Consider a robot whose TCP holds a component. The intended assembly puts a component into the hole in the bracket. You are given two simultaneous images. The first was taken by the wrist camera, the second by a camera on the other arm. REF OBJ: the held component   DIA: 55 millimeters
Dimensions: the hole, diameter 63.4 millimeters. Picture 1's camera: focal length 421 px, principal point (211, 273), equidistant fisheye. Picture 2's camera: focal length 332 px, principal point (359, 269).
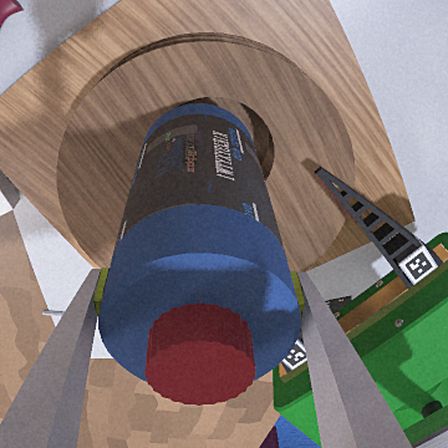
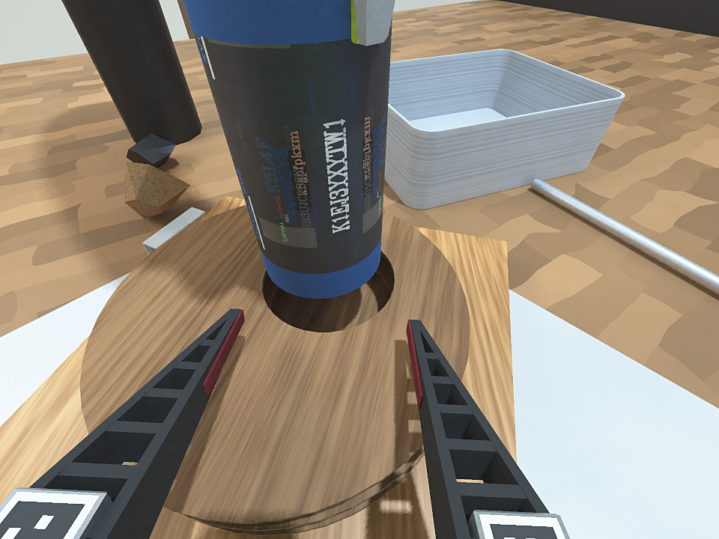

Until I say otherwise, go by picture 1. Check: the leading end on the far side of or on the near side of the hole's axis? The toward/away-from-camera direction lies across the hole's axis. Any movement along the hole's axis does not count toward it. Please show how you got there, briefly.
Picture 1: leading end at (198, 155), hole at (212, 156)
Picture 2: leading end at (323, 257), hole at (328, 276)
Let g be the gap along the axis, d the offset away from picture 1's camera, and s the offset to the right in picture 1
s ≈ -7.0 mm
In picture 1 it looks -1.0 mm out along the axis: 0.41 g + 0.91 d + 0.04 s = -1.0
In picture 2 it looks 9.7 mm out along the axis: 0.68 g - 0.44 d - 0.58 s = 9.7
Solving: g = 6.0 mm, d = -3.5 mm
Final answer: Near side

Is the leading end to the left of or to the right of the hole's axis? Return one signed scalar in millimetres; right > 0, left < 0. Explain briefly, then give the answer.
Leading end at (198, 155), hole at (212, 156)
Gap along the axis ≈ 5.9 mm
Pushed straight in, it lands at (198, 150)
Its miss has a component of 13.9 px left
Scale that way ≈ 1.99 px/mm
Offset = 13.9 / 1.99 = 7.0 mm
Final answer: -7.0

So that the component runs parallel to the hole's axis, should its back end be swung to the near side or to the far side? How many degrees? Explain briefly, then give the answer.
If it were straight, the component would be seen about 24° from end-on
It's seen about 24° from end-on
Its back end leans 24 - 24 = 0°
Final answer: 0 degrees
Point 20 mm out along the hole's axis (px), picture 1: (213, 173)
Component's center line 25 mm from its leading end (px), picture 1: (198, 178)
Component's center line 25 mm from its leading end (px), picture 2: (318, 215)
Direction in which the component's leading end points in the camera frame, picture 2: [0.01, 0.69, 0.72]
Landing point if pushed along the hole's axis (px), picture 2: (324, 265)
